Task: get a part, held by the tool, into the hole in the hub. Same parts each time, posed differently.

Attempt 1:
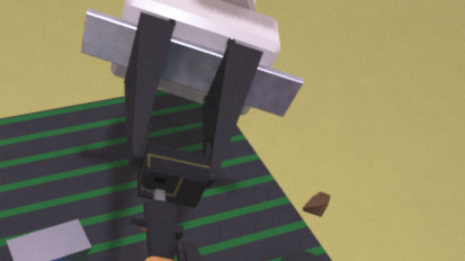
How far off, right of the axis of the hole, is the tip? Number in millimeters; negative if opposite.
0
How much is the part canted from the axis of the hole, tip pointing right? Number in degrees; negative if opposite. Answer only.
0
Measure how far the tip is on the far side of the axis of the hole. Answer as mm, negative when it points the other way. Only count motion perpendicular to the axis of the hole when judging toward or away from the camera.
0
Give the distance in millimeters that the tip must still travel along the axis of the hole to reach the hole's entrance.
6 mm

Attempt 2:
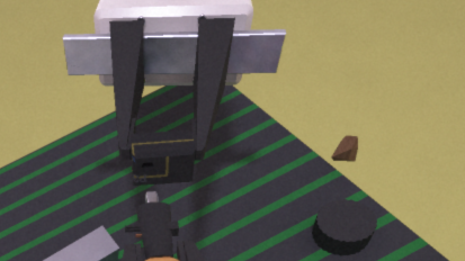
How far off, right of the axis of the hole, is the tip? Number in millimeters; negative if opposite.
0
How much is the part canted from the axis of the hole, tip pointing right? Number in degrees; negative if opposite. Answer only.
0
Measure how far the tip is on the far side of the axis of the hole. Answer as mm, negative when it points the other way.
0
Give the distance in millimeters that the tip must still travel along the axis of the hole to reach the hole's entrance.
19 mm

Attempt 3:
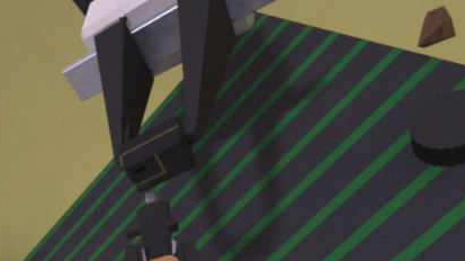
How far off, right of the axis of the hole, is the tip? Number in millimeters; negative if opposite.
3
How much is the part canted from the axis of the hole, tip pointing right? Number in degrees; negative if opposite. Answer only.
0
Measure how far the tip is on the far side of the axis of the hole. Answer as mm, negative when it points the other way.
3
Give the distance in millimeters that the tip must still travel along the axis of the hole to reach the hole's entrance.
11 mm

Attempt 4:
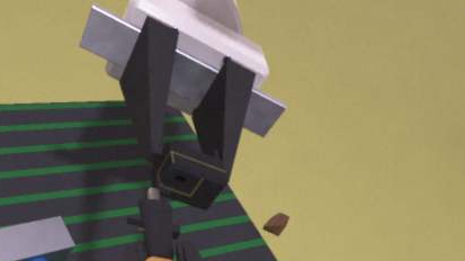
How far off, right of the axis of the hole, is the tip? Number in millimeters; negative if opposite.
-11
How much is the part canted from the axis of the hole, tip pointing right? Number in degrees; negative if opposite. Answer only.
2
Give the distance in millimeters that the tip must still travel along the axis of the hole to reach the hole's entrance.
6 mm

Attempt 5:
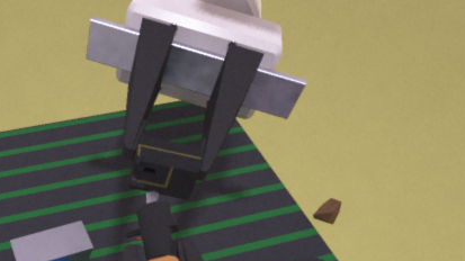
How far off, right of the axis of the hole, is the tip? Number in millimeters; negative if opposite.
1
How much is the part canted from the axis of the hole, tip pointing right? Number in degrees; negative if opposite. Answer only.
-7
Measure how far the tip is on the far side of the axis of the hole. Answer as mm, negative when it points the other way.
4
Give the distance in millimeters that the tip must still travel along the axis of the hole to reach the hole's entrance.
10 mm

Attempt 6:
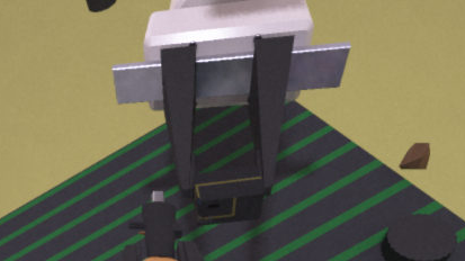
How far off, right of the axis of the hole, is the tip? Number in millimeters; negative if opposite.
-20
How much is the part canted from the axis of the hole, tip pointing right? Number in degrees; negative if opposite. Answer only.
2
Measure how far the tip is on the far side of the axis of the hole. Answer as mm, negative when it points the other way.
-13
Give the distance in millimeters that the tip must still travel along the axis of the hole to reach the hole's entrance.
0 mm

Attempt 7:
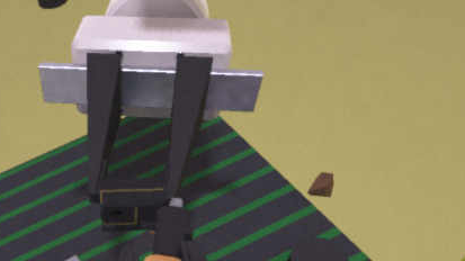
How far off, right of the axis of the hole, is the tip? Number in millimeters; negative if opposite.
25
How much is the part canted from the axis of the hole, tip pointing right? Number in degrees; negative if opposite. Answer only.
13
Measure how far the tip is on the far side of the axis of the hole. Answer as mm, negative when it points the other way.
-3
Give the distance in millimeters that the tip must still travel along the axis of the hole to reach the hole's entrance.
1 mm

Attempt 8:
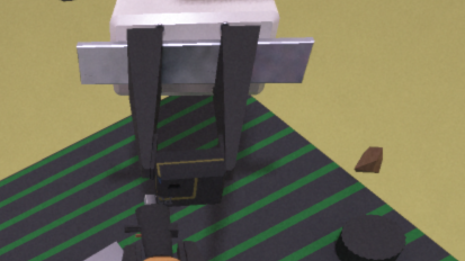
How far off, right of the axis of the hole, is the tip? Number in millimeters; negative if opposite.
-10
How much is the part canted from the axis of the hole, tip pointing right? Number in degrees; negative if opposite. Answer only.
-1
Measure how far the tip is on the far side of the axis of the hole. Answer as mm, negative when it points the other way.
2
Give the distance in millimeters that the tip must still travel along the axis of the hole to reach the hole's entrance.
1 mm
